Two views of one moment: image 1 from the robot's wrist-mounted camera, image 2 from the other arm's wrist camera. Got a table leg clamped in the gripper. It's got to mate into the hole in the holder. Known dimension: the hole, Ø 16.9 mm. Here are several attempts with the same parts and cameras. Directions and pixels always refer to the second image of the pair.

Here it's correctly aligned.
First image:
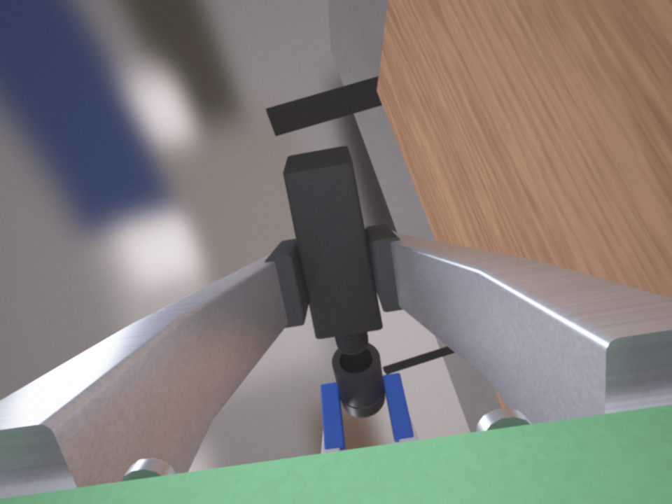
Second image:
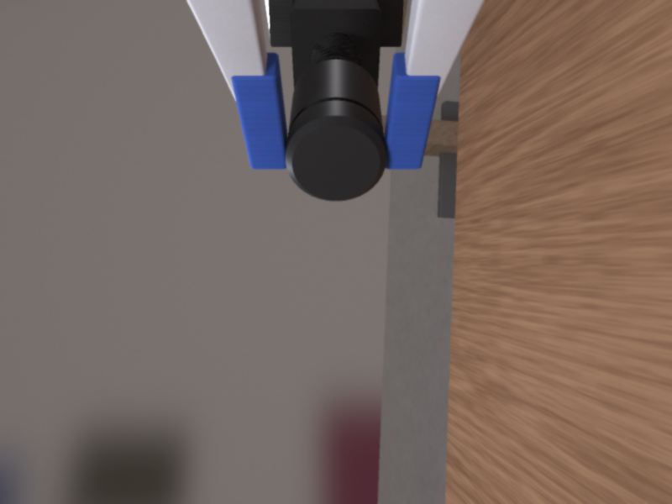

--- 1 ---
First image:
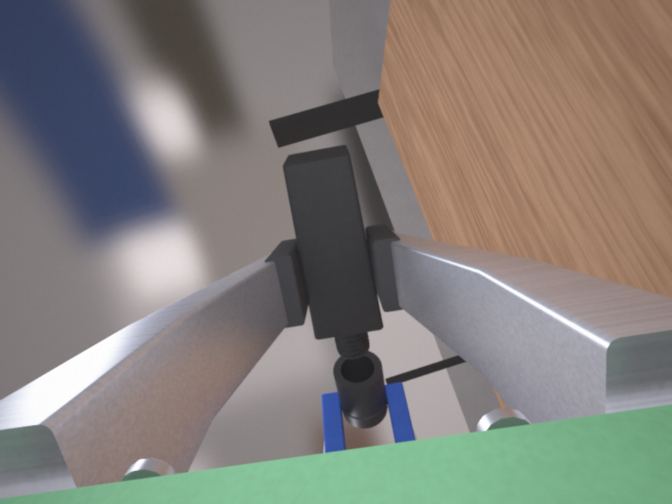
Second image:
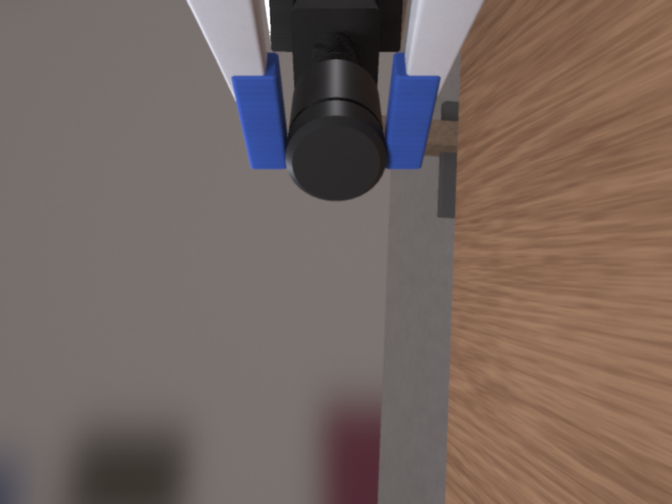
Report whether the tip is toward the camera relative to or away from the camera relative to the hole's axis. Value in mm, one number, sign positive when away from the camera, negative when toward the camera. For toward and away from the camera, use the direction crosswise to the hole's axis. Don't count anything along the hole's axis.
-0.2
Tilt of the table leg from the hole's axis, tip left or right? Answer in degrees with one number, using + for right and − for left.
0
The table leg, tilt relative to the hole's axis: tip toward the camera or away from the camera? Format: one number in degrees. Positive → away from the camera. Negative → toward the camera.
-3
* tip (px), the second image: x=336, y=78

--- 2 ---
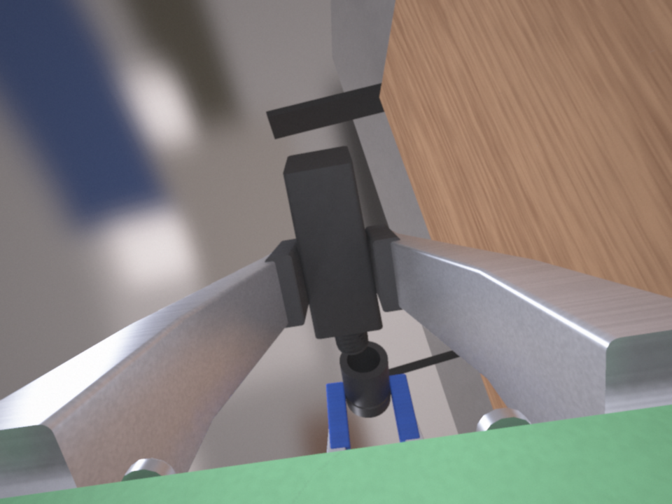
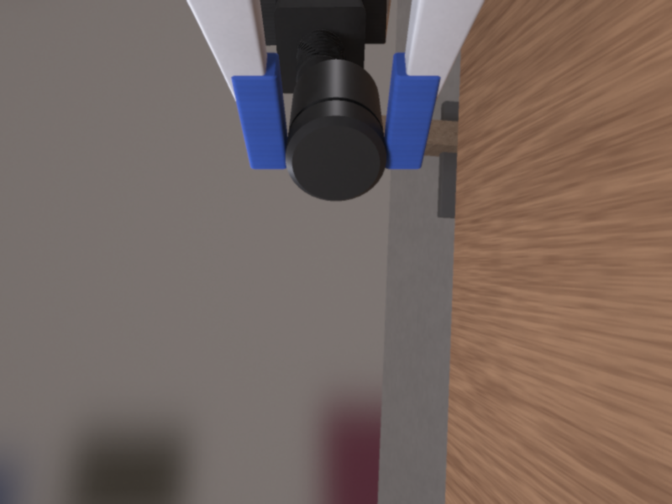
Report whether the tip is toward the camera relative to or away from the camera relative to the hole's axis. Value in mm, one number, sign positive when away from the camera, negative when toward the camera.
-0.1
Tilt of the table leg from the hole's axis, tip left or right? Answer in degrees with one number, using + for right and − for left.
2
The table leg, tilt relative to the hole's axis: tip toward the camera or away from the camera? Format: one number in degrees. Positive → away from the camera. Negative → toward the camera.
1
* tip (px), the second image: x=321, y=81
